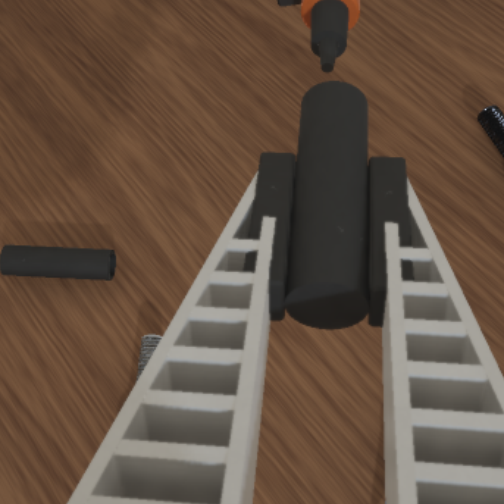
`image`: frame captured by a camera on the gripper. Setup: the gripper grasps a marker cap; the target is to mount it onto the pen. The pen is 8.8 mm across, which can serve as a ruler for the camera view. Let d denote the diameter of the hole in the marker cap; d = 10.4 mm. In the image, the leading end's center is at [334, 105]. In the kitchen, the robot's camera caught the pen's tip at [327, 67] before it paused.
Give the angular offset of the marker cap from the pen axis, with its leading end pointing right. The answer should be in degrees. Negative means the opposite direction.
0
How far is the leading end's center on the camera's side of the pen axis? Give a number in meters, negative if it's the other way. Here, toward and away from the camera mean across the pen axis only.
0.0005
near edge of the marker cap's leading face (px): [335, 79]
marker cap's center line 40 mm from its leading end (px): [328, 267]
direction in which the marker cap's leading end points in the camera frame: [0.10, -0.71, 0.69]
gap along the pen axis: 0.0123 m
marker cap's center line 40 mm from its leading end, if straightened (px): [328, 268]
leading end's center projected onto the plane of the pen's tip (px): [335, 66]
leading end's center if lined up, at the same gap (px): [325, 106]
